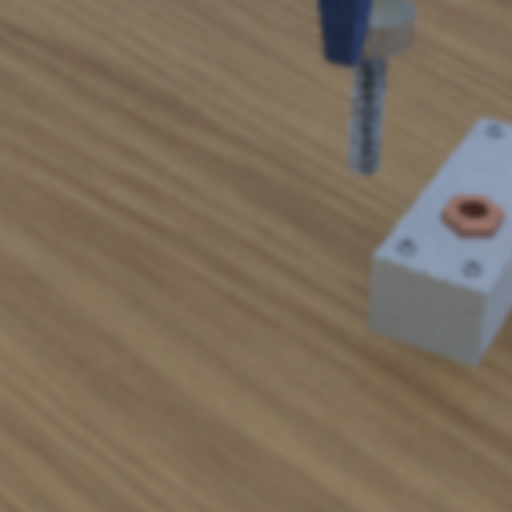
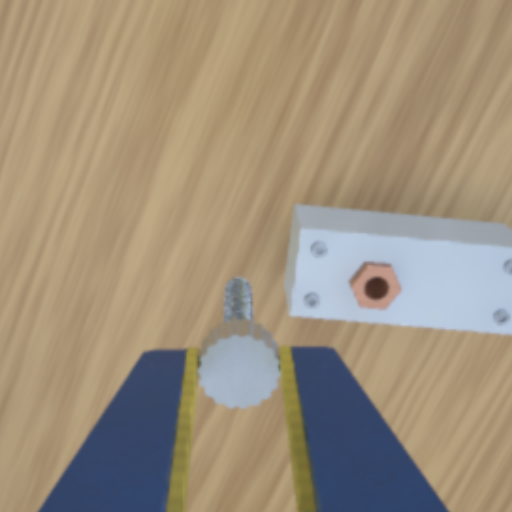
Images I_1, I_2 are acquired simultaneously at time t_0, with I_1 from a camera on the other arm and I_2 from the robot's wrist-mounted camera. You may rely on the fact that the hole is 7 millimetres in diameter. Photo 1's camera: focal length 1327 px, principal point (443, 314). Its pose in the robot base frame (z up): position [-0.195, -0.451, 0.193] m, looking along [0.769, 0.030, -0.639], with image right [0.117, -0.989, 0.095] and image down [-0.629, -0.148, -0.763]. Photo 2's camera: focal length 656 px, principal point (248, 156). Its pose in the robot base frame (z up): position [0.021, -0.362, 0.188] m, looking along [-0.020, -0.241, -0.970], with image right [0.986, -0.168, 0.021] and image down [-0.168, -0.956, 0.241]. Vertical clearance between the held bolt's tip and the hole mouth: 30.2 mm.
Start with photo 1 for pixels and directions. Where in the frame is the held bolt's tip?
(363, 167)
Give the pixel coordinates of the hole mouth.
(473, 209)
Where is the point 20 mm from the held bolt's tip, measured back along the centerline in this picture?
(369, 73)
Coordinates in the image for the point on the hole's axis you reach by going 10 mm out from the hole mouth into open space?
(478, 172)
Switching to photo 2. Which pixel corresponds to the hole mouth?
(376, 288)
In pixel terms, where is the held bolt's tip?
(238, 289)
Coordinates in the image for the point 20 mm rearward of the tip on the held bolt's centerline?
(238, 334)
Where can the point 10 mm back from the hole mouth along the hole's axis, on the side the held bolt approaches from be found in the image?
(384, 305)
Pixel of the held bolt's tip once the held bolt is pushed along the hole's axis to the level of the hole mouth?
(237, 239)
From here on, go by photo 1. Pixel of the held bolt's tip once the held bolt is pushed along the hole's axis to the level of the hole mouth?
(355, 292)
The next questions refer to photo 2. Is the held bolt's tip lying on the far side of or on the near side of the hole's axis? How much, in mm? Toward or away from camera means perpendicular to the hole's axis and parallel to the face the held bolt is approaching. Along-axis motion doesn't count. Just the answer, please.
24.0 mm to the near side
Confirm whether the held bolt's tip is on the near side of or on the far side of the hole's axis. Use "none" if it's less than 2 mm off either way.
near side
